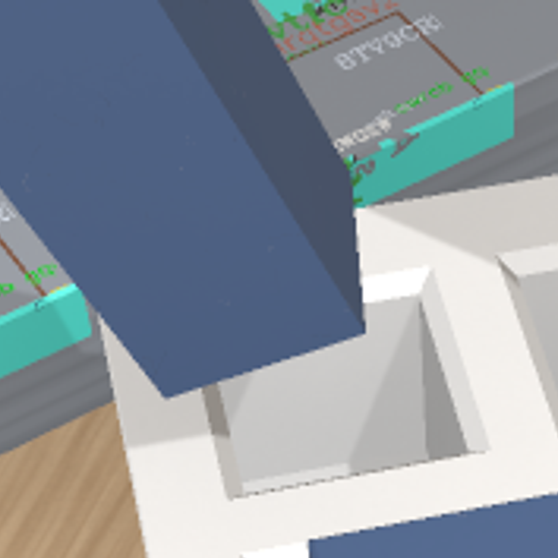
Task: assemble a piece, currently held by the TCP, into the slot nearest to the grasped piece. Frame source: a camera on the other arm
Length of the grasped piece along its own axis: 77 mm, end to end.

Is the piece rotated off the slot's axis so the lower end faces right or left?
Right

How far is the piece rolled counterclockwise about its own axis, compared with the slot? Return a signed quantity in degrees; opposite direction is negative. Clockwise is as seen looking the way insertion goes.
-8

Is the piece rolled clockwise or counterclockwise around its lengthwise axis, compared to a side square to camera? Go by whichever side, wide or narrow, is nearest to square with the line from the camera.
Clockwise

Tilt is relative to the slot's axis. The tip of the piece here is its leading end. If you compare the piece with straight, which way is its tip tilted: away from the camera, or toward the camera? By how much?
Away from the camera, 2 degrees

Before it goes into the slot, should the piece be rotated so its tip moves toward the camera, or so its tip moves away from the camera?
It should be rotated so its tip moves toward the camera.

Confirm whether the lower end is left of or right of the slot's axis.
Left

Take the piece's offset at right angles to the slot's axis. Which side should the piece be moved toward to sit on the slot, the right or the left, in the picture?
right

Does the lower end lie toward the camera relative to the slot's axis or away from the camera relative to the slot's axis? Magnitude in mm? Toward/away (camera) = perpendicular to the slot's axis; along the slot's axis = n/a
0 mm

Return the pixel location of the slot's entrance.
(333, 377)

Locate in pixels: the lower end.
(261, 288)

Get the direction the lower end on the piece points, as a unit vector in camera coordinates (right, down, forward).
[0.33, 0.46, 0.83]

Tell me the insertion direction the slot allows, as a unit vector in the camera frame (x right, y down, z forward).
[-0.01, 0.55, 0.84]

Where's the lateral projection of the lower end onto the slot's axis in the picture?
(323, 279)

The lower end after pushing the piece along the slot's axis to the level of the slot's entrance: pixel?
(274, 386)

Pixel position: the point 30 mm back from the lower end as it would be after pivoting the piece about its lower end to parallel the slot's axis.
(229, 46)
